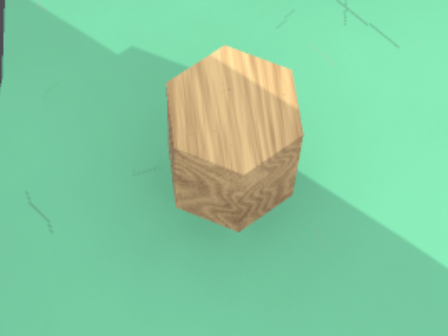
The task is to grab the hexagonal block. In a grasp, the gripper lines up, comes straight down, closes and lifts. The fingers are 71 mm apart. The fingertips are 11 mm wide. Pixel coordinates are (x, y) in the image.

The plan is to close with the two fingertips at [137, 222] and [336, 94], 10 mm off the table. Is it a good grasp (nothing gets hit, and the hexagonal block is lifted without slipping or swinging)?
Yes
